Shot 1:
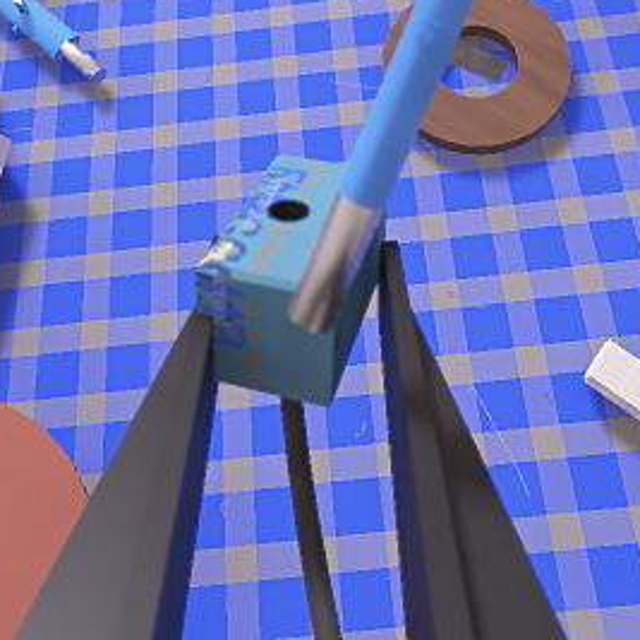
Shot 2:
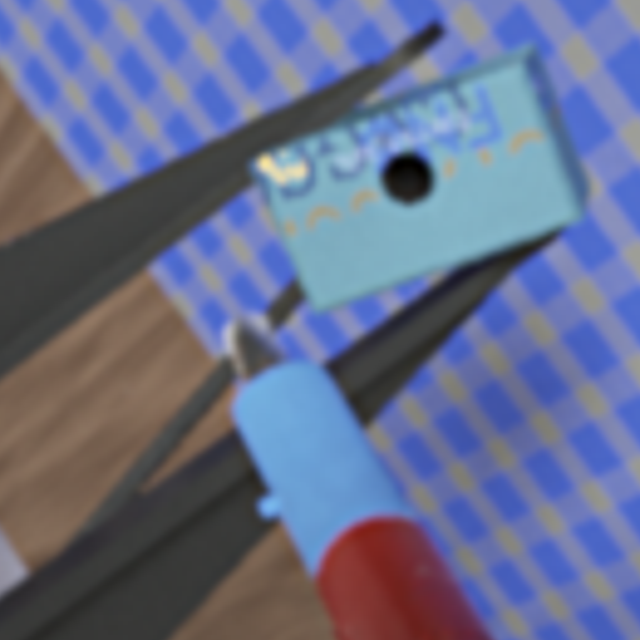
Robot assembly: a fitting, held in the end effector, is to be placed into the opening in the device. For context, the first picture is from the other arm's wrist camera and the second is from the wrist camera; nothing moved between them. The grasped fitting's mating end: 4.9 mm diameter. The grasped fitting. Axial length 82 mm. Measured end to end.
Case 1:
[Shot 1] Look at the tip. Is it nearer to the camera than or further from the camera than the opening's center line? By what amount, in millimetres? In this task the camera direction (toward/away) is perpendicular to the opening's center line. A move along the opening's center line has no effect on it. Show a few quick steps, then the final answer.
Shot 1: tip at [308, 321], opening at [288, 210]
Shot 2: tip at [247, 334], opening at [407, 178]
Let g be the gap along the axis, d the offset away from shot 1's camera, and s the offset to the right in shot 1
s ≈ 2.5 mm
In shot 1 it looks -11.0 mm out along the axis: 0.85 g + 0.53 d - 0.01 s = -11.0
In shot 2 it looks 22.1 mm out along the axis: 0.26 g - 0.93 d + 0.28 s = 22.1
Solving: g = 1.2 mm, d = -22.7 mm
Final answer: 22.7 mm nearer
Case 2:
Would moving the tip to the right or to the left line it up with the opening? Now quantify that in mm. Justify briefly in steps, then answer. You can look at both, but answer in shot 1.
Tip at [308, 321], opening at [288, 210]
Gap along the axis ≈ 1.1 mm
Pushed straight in, it lands at [308, 330]
Its miss has a component of 22.3 px to the right
Scale that way ≈ 8.74 px/mm
Offset = 22.3 / 8.74 = 2.6 mm
Final answer: 2.6 mm left
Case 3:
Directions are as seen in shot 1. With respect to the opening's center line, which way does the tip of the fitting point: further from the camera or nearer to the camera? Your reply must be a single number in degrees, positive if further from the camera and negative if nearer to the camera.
-16
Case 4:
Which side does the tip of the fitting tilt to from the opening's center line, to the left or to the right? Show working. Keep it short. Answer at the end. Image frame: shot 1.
Tip at [308, 321]
30 mm back along its center line: [425, 49]
If it were straight, that would be at [316, 45]
The difference has a component of 115.9 px to the right
At about 10.65 px/mm, that's 115.9 / 10.65 = 10.9 mm
Its tail end leans asin(10.9 / 30) = 21° that way, so its tip points to the left
Final answer: Left
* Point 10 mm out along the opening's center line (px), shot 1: [289, 139]
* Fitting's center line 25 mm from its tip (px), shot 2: [309, 445]
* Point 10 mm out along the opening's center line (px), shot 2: [391, 201]
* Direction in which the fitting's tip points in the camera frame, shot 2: [-0.36, -0.40, 0.84]
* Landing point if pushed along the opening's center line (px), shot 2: [250, 331]
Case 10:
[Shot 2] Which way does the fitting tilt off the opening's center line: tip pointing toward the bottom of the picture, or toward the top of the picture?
Up
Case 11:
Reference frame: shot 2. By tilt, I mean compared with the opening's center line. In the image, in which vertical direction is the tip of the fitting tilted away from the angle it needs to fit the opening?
Up
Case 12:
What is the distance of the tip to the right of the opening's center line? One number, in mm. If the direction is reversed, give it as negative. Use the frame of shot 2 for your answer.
-16.4
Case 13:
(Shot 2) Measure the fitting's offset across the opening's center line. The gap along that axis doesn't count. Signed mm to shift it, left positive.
-16.4 mm
